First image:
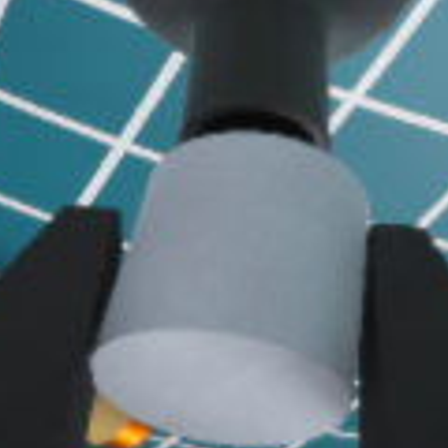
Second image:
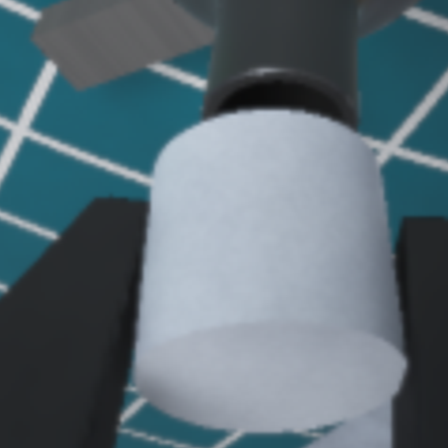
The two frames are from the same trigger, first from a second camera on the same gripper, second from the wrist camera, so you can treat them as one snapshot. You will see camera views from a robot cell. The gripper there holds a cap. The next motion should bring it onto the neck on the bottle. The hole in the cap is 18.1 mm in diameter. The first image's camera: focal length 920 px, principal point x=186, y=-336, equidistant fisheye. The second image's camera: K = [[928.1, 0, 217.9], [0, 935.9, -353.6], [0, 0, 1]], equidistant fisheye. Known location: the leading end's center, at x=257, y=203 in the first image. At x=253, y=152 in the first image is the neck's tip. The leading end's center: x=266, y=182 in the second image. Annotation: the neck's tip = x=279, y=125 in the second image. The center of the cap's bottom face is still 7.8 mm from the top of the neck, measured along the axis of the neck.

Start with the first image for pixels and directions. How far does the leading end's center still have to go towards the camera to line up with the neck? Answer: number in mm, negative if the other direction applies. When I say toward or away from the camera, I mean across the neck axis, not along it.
-0.4
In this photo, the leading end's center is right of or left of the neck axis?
Right
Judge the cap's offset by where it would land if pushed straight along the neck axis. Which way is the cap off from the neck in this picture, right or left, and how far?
Right, 0.8 mm
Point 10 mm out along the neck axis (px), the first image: x=248, y=221
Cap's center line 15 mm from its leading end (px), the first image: x=234, y=320
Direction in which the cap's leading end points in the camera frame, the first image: [0.19, -0.30, 0.93]
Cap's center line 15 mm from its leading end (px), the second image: x=269, y=304
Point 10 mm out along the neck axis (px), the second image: x=273, y=196
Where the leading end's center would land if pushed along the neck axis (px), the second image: x=271, y=127
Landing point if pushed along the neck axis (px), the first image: x=261, y=150
